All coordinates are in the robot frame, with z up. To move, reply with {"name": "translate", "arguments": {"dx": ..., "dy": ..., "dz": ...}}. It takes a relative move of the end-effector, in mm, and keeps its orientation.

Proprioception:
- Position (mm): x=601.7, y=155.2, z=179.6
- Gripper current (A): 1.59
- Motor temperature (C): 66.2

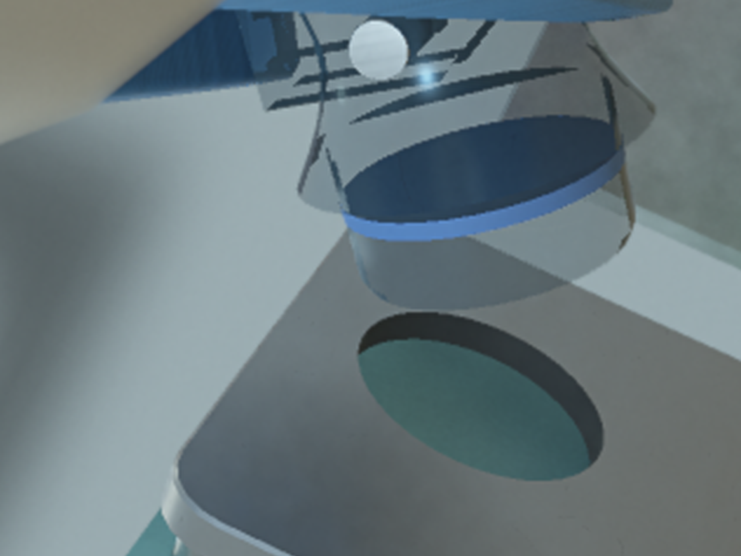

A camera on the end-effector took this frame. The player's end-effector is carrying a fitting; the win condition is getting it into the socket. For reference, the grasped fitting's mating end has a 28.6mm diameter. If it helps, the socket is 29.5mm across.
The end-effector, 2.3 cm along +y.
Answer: {"name": "translate", "arguments": {"dx": 0.0, "dy": 23.0, "dz": 0.0}}
